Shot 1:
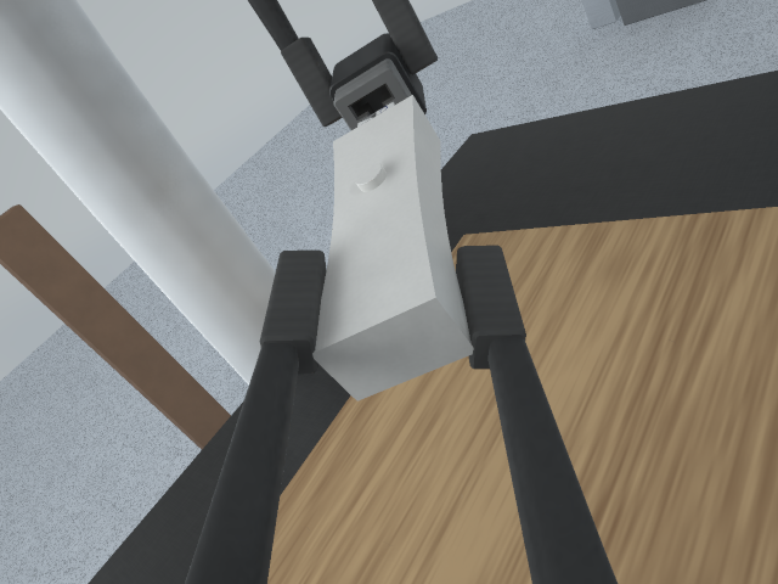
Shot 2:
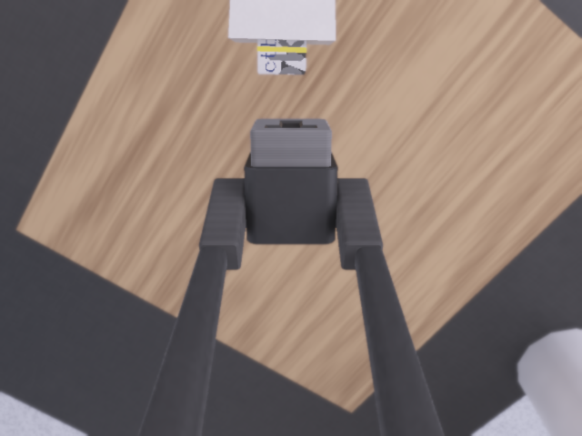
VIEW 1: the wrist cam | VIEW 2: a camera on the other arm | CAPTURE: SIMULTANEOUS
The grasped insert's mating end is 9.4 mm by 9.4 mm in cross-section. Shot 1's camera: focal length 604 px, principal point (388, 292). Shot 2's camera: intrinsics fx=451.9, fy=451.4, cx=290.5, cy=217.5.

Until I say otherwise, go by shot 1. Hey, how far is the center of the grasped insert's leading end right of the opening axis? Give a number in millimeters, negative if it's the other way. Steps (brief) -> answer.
Tip at (386, 127), opening at (378, 113)
Gap along the axis ≈ 10.1 mm
Pushed straight in, it lands at (386, 111)
Its miss has a component of 7.6 px right
Scale that way ≈ 4.13 px/mm
Offset = 7.6 / 4.13 = 1.8 mm
Answer: 1.8
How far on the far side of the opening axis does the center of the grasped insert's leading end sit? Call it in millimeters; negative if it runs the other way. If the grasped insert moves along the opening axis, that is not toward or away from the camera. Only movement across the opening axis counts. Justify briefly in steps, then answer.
Shot 1: tip at (386, 127), opening at (378, 113)
Shot 2: tip at (281, 74), opening at (291, 123)
Let g be the gap along the axis, d the offset away from shot 1's camera, and s the offset to the right in shot 1
s ≈ 1.8 mm
In shot 1 it looks 3.1 mm out along the axis: 0.37 g + 0.93 d - 0.02 s = 3.1
In shot 2 it looks 10.0 mm out along the axis: 0.99 g + 0.13 d + 0.08 s = 10.0
Solving: g = 10.0 mm, d = -0.6 mm
Answer: -0.6
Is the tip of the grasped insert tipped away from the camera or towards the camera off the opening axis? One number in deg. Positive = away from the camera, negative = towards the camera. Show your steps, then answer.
If it were straight, the grasped insert would be seen about 23° from end-on
It's seen about 26° from end-on
Its back end leans 26 - 23 = 3° away from the camera, so its tip points towards the camera
Answer: -3
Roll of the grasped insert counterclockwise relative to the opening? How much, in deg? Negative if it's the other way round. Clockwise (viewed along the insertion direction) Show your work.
Across its tip, its midline runs from (369, 137) to (403, 118)
Matched to the opening, that would run from (369, 137) to (403, 118)
So it's rolled about 0°
Answer: 0
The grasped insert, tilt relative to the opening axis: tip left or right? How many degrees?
0 deg
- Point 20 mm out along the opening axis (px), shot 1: (378, 149)
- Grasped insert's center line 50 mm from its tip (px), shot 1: (390, 264)
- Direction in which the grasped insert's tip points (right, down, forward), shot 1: [-0.02, -0.66, 0.75]
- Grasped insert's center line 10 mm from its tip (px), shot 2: (282, 21)
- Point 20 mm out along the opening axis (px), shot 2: (291, 21)
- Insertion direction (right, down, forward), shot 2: [0.00, 0.94, 0.35]
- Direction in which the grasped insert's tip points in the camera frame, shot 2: [-0.02, 0.95, 0.30]
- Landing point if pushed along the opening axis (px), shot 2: (282, 123)
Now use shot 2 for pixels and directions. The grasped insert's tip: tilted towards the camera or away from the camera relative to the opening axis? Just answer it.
Towards
